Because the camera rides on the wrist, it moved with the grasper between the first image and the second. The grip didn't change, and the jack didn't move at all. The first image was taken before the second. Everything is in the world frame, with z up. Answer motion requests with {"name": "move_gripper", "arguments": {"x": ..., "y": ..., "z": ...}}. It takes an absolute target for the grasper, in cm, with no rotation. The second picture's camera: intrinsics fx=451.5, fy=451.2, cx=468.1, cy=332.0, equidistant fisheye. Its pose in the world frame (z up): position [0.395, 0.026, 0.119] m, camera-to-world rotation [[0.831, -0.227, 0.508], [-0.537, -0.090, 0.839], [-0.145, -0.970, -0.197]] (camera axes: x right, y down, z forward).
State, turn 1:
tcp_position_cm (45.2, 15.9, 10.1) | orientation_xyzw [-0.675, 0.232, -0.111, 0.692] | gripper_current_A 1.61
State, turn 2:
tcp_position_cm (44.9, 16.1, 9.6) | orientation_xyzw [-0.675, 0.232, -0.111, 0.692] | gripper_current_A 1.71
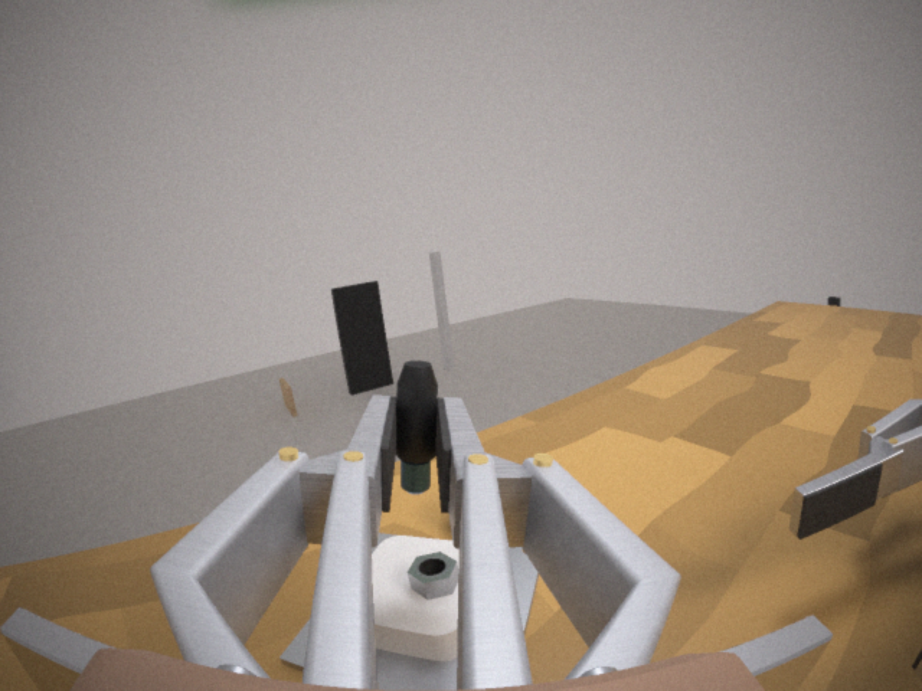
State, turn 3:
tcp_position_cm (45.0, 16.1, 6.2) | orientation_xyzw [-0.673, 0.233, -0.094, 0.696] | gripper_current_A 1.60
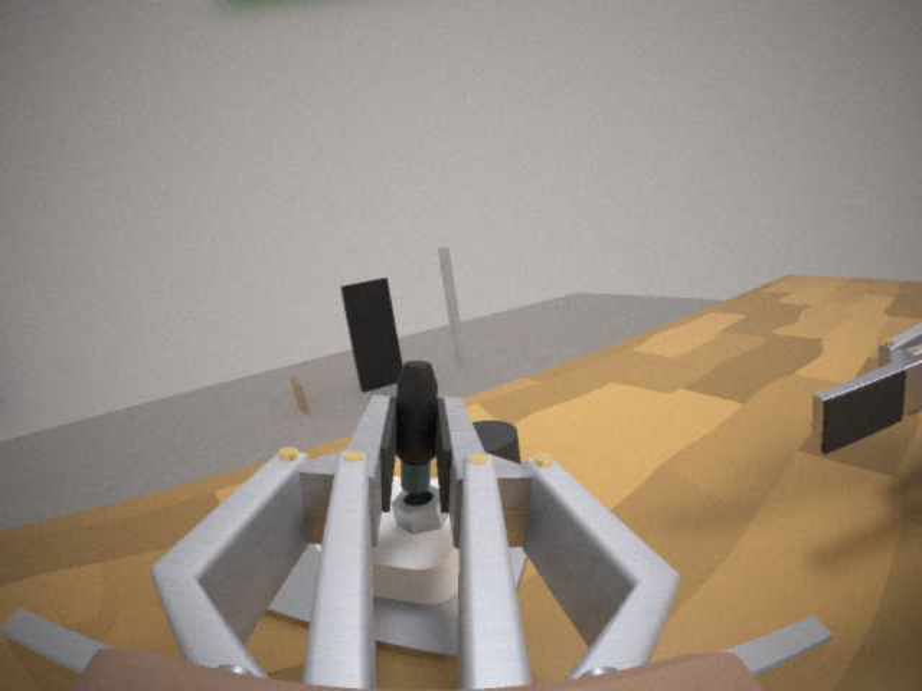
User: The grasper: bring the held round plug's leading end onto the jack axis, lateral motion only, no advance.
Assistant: {"name": "move_gripper", "arguments": {"x": 45.2, "y": 16.4, "z": 6.2}}

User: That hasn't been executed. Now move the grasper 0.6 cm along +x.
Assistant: {"name": "move_gripper", "arguments": {"x": 45.6, "y": 16.1, "z": 6.2}}
